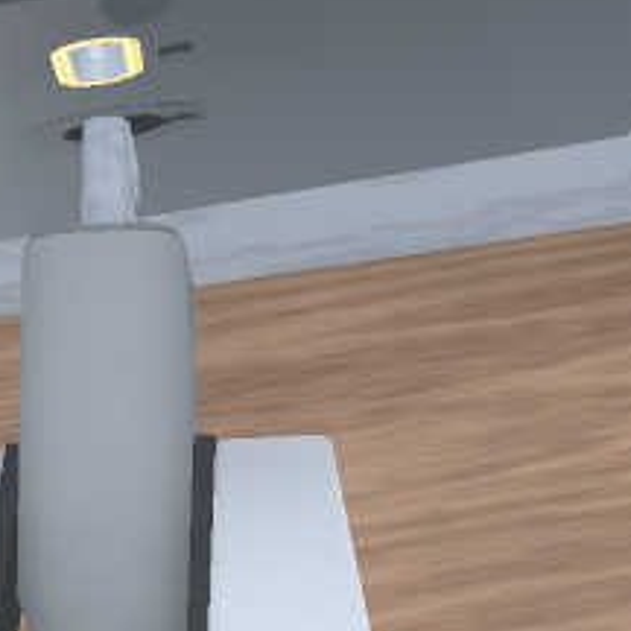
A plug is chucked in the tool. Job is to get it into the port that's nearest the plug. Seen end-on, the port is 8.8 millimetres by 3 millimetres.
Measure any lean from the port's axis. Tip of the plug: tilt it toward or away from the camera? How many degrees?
Toward, 13°
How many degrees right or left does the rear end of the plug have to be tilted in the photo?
8° right.
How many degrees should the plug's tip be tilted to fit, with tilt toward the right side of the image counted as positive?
-8°
